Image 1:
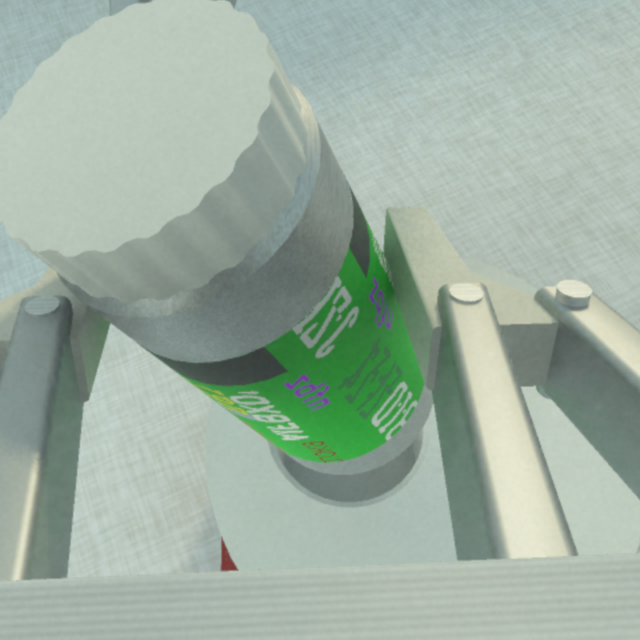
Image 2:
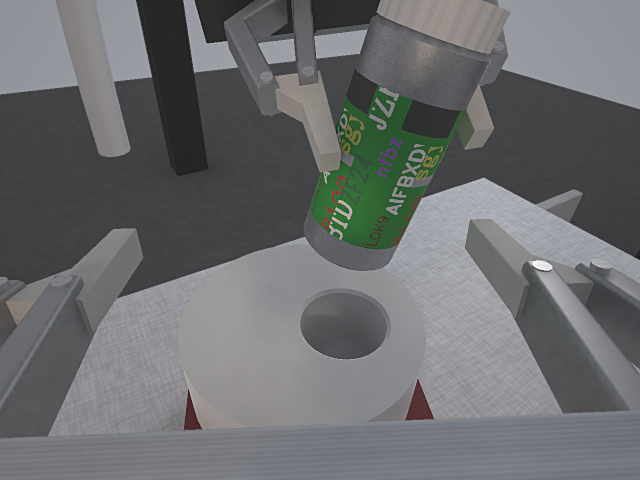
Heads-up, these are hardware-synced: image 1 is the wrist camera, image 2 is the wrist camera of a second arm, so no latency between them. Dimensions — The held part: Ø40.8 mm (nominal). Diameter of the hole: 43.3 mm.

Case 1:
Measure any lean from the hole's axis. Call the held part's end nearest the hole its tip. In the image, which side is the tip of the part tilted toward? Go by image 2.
Left

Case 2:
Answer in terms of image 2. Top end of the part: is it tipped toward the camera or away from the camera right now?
away

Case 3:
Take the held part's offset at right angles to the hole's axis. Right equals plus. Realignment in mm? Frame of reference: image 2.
1.8 mm

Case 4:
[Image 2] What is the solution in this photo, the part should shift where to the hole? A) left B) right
B

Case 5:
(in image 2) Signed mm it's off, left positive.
1.8 mm

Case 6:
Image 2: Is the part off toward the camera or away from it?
away

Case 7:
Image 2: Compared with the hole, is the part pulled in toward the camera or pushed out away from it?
Pushed out
